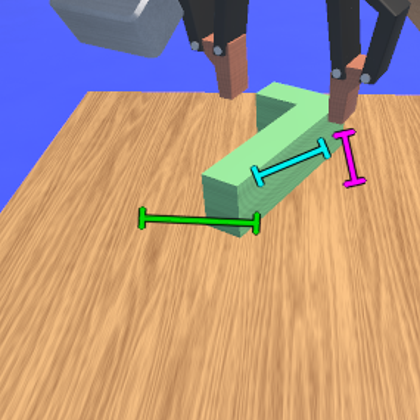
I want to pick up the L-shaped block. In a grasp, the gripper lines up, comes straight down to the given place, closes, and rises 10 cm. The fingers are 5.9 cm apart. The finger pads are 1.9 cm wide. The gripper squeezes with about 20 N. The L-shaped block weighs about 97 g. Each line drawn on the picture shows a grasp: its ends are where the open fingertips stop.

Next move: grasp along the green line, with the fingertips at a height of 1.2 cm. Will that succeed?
No
